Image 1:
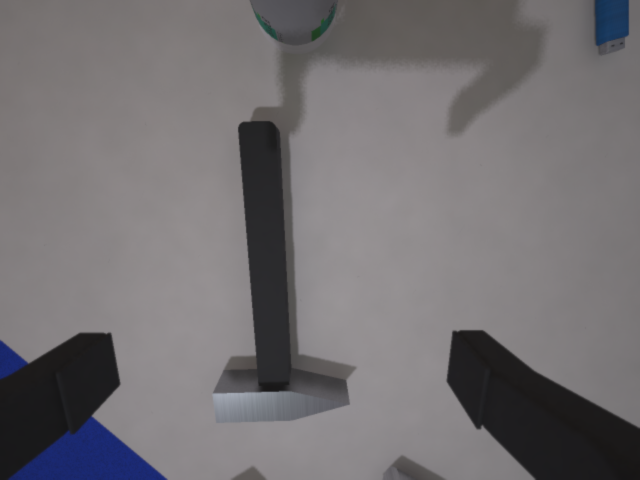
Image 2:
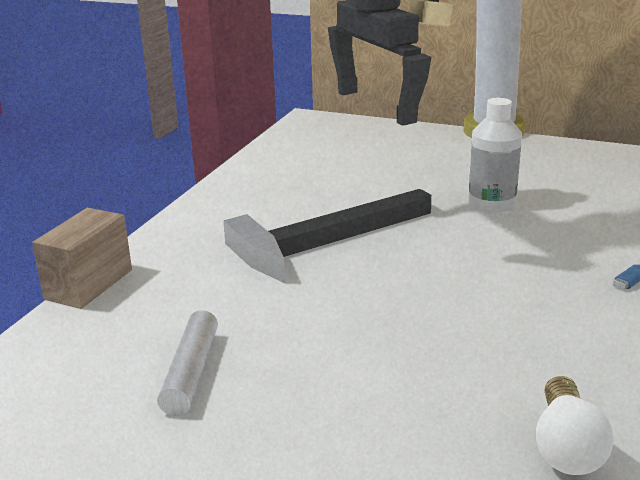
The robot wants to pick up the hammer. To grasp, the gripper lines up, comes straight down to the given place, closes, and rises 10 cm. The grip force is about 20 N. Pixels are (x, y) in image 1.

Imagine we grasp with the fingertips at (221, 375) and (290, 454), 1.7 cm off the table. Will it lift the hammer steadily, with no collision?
No.
